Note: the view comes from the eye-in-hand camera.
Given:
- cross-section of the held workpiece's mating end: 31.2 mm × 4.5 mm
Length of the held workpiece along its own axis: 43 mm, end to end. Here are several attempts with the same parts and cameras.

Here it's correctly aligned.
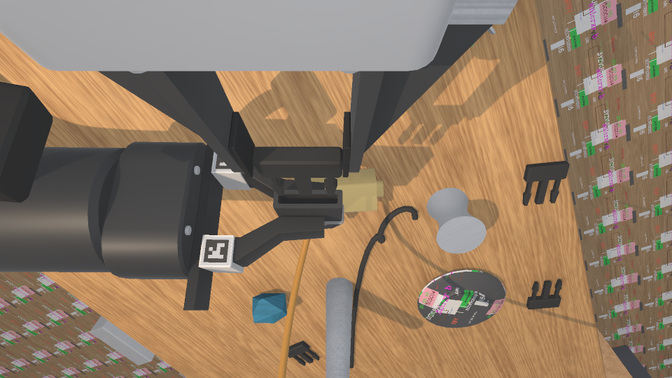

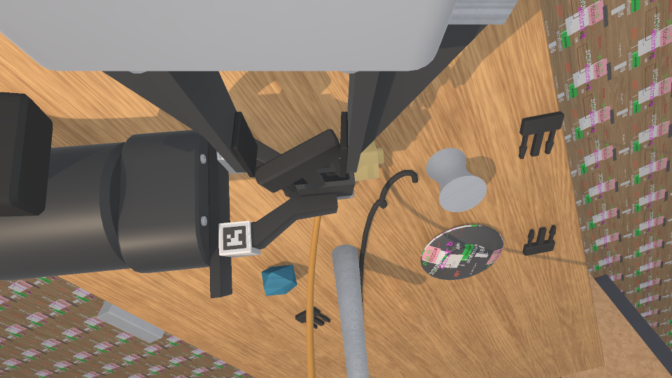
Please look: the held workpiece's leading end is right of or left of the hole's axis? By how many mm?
0.1 mm left

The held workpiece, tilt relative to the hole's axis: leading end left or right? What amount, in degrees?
10° right

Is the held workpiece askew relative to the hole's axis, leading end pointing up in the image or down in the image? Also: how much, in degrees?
0°

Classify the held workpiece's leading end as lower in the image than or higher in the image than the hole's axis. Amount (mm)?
5.8 mm lower

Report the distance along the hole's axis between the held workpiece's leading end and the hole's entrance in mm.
9.4 mm

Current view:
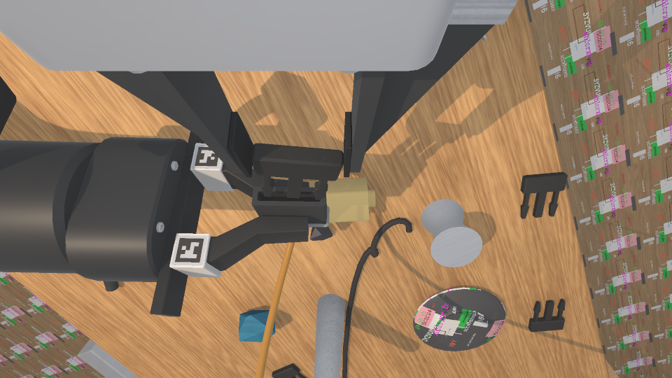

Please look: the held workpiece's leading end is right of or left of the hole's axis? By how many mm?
2.3 mm right

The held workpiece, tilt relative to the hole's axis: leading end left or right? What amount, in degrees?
9° left

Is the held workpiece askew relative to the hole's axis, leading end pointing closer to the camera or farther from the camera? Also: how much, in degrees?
5° farther

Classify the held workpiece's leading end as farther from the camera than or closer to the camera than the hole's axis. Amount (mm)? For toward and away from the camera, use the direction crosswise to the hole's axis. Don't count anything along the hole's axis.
0.8 mm closer

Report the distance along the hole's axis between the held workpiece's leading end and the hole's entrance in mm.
2.9 mm

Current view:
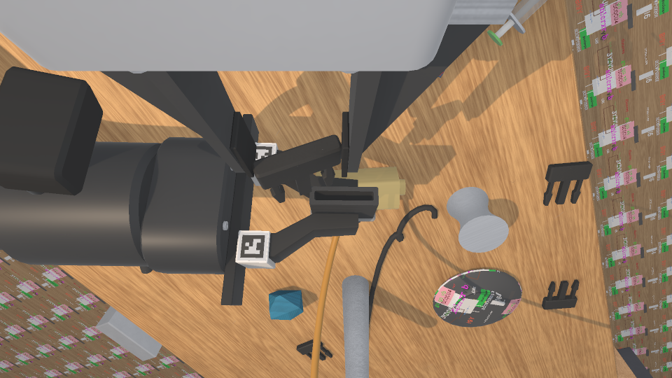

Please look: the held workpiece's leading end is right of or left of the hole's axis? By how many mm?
20.1 mm left

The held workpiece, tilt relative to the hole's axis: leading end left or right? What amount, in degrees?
1° left

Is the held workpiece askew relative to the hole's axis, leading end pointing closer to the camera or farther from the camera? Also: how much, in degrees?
1° farther

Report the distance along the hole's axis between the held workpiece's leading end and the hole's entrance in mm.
12.0 mm

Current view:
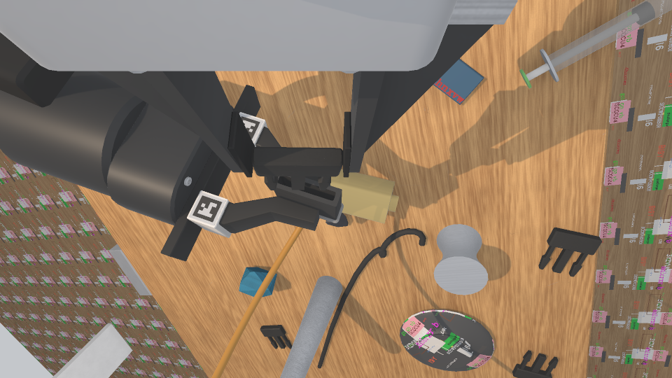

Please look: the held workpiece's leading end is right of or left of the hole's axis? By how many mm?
4.0 mm left

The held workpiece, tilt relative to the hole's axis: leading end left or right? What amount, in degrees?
5° left

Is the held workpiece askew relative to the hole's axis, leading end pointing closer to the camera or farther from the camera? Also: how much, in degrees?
6° farther

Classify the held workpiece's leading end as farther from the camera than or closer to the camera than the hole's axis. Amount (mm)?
1.7 mm closer

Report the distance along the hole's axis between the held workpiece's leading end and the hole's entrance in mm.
9.7 mm

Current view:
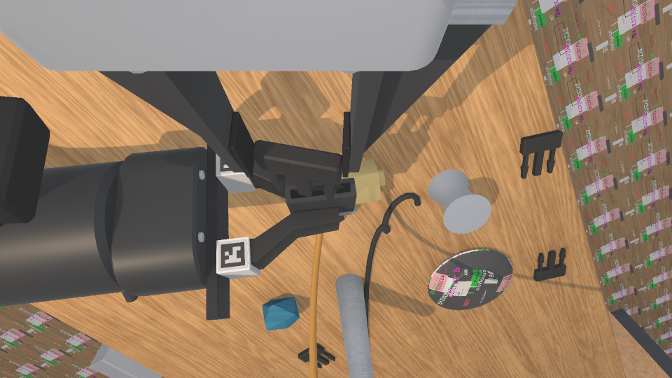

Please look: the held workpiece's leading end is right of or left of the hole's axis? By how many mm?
7.3 mm left

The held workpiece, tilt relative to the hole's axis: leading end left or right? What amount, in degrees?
0°

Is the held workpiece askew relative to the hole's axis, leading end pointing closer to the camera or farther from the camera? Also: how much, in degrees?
0°

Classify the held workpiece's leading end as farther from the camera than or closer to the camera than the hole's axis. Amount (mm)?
1.8 mm closer

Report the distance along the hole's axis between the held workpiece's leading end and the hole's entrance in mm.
6.6 mm

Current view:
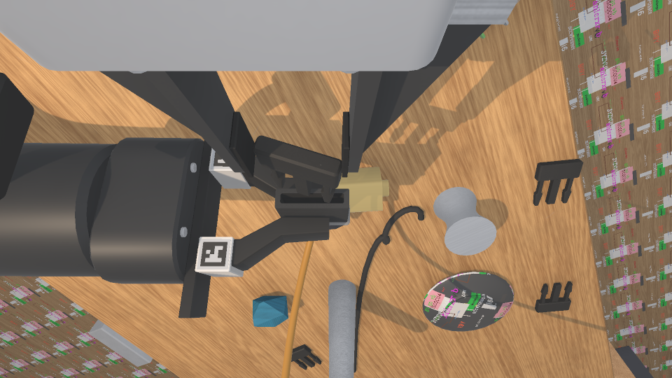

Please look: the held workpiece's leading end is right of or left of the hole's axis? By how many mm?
2.9 mm left

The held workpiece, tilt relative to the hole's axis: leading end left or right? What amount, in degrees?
1° left

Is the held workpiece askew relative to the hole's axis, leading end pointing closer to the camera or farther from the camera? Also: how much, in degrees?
1° farther

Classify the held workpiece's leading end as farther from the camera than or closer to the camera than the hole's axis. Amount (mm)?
4.6 mm farther

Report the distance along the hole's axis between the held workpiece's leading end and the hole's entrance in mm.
0.5 mm

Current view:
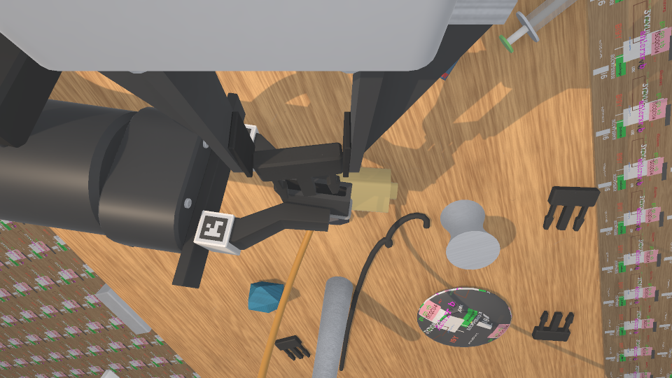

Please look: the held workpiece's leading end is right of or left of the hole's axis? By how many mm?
2.9 mm left

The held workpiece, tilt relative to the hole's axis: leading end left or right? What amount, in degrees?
3° right

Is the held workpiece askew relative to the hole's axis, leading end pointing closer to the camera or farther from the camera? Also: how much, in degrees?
1° closer

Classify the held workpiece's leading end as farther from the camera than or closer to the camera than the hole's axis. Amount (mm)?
2.3 mm closer

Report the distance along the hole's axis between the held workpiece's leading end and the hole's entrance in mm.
1.3 mm
